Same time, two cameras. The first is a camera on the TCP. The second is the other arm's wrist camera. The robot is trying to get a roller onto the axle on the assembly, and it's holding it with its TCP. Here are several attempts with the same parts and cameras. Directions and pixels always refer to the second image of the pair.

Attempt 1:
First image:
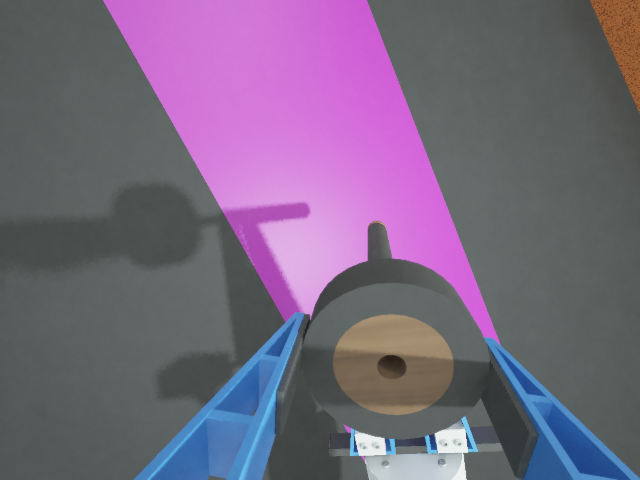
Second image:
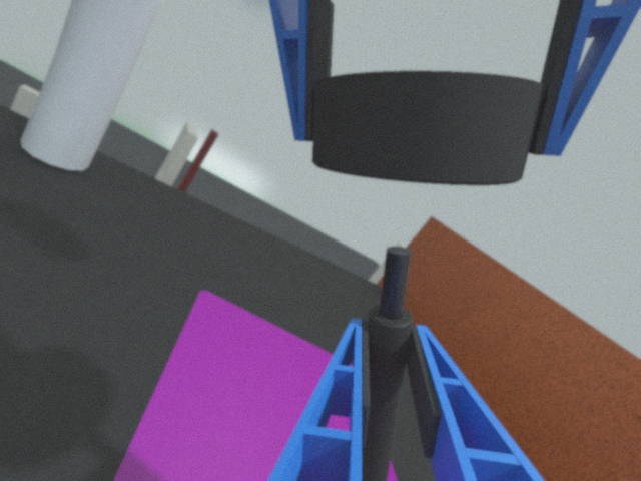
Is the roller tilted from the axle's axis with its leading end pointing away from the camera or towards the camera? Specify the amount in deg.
0.0°

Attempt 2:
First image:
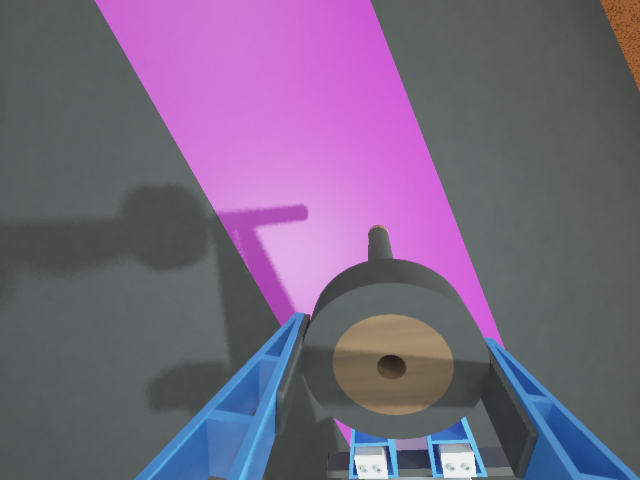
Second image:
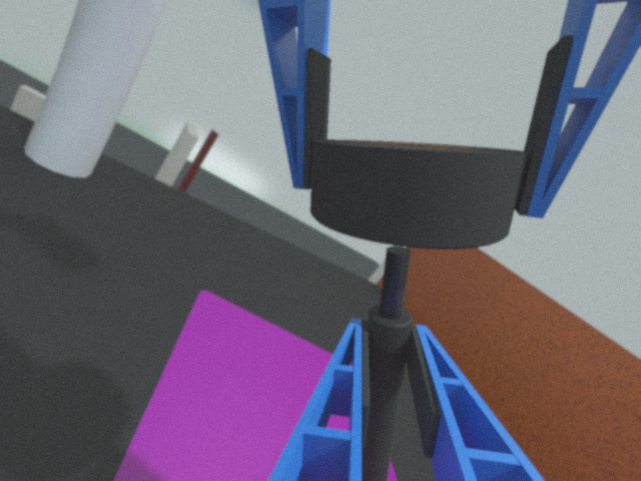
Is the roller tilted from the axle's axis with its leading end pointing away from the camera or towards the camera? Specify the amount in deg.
0.0°
